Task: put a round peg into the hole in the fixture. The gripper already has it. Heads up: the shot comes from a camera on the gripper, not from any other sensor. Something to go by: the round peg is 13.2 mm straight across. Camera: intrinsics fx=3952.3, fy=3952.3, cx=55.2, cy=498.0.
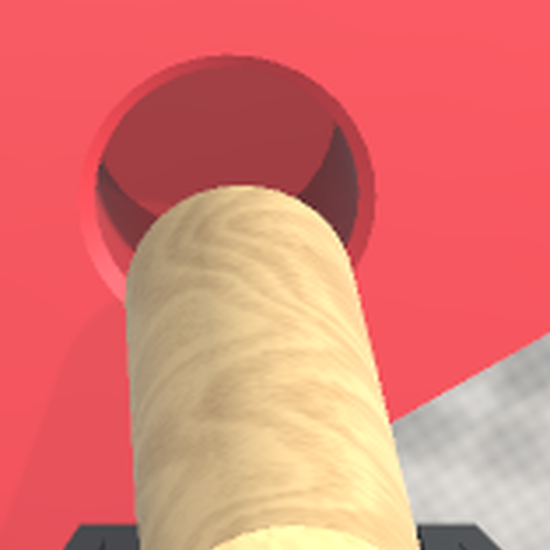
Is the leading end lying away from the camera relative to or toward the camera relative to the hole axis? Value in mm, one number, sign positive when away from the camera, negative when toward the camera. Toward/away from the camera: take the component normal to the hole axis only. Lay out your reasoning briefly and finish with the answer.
Leading end at (238, 288), hole at (227, 200)
Gap along the axis ≈ 14.1 mm
Pushed straight in, it lands at (228, 222)
Its miss has a component of 21.8 px away from the camera
Scale that way ≈ 15.8 px/mm
Offset = 21.8 / 15.8 = 1.4 mm
Final answer: 1.4
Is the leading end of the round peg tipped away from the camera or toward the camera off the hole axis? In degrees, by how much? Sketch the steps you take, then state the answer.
If it were straight, the round peg would be seen about 17° from end-on
It's seen about 17° from end-on
Its rear end leans 17 - 17 = 0°
Final answer: 0 degrees
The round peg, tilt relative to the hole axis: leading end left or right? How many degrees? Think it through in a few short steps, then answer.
Leading end at (238, 288)
30 mm back along its center line: (263, 457)
If it were straight, that would be at (264, 457)
The difference has a component of 0.7 px left
At about 19.78 px/mm, that's 0.7 / 19.78 = 0.0 mm
Its rear end leans asin(0.0 / 30) = 0° that way
Final answer: 0 degrees
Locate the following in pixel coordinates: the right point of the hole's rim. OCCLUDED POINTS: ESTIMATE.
(358, 180)
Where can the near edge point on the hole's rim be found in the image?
(208, 72)
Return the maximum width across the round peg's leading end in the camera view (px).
166 px
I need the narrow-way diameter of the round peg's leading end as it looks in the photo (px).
158 px
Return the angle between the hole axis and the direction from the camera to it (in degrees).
16 degrees
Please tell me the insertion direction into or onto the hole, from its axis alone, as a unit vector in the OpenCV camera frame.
[0.00, -0.34, 0.94]
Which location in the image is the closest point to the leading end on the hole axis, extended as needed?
(237, 265)
